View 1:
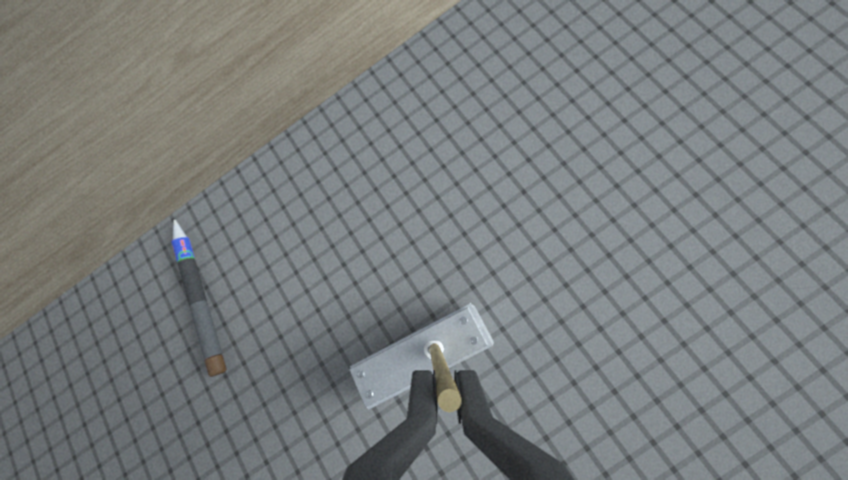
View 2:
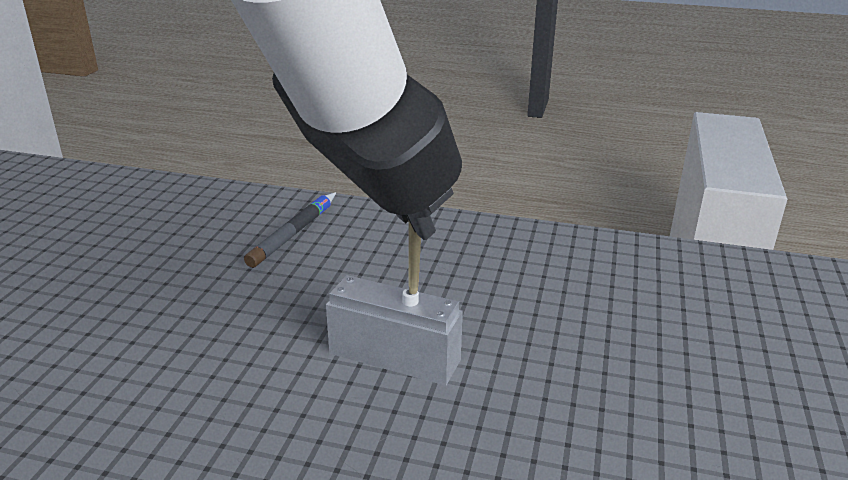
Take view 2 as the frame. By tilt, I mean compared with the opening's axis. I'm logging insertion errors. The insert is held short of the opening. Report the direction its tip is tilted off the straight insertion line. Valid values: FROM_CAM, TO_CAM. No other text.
FROM_CAM
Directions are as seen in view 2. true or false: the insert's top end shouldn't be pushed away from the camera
false
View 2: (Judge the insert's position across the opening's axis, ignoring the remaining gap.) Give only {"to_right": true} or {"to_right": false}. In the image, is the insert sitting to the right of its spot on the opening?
{"to_right": true}
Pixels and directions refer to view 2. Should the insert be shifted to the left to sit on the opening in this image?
Yes
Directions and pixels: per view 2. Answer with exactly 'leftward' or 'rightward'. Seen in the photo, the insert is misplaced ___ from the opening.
rightward
